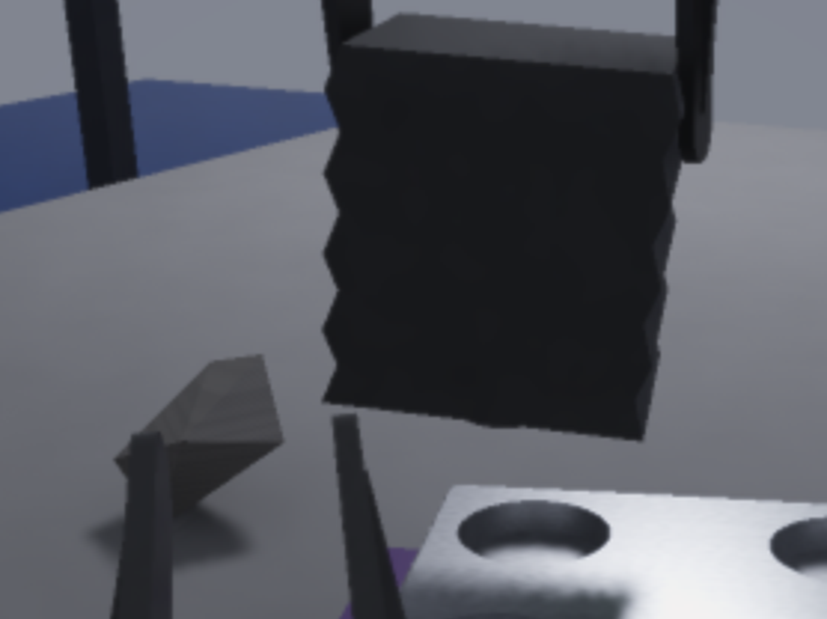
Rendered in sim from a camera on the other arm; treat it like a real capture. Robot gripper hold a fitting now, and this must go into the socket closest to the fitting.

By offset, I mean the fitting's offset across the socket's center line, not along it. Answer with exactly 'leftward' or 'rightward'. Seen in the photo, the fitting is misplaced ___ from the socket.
leftward

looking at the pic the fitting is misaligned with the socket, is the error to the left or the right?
to the left

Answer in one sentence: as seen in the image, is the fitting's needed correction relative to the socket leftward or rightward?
Its needed correction is rightward.

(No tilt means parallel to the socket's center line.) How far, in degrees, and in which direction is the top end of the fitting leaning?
4° to the right

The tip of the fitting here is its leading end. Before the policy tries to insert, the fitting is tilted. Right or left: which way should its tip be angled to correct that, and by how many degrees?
Right, 4 degrees

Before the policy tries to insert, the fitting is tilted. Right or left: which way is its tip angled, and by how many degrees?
Left, 4 degrees
